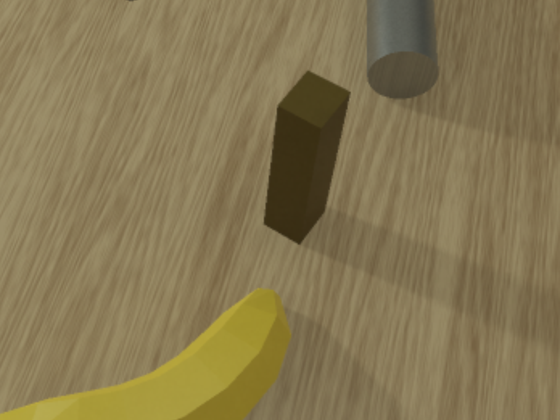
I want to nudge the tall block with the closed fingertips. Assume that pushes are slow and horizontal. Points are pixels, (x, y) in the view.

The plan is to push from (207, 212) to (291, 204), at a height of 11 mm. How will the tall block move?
It slides, and turns counterclockwise by about 15° (seen from above).
